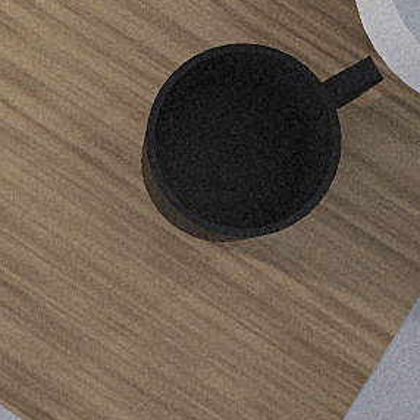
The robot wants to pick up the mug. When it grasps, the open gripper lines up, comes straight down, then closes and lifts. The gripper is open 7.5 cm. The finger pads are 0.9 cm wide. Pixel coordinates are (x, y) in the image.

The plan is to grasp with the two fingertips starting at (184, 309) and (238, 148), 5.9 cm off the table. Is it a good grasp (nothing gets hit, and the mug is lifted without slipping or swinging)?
Yes.
